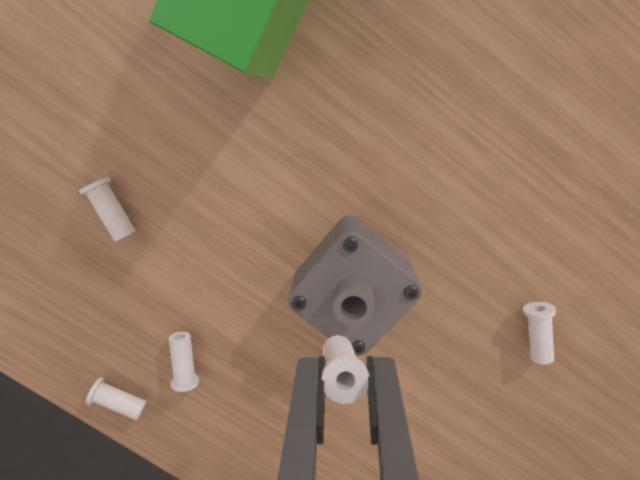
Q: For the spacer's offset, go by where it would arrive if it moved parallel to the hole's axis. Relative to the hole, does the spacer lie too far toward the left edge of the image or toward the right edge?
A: It lies too far toward the left edge.

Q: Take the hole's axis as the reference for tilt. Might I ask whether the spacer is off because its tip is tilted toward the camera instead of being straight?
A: No

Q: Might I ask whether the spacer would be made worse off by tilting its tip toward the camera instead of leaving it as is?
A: No

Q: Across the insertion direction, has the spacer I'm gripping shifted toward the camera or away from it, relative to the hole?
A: It has shifted away from the camera.

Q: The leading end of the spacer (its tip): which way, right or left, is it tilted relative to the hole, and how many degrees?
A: Left, 6°
